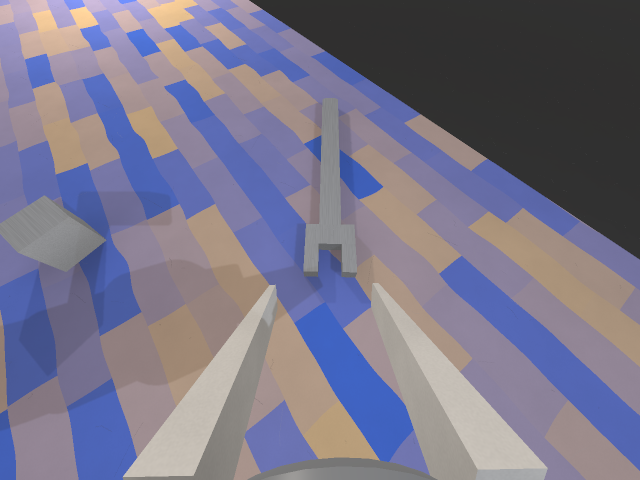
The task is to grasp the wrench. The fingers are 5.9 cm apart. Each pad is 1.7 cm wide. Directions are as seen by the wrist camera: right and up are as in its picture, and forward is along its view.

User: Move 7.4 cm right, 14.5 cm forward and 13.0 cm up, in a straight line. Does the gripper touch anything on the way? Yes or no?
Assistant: Yes

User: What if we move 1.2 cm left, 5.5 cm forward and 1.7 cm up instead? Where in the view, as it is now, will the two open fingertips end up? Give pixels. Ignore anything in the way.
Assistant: [274, 261] and [344, 260]

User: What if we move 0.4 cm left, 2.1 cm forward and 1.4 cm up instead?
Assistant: [275, 270] and [359, 269]
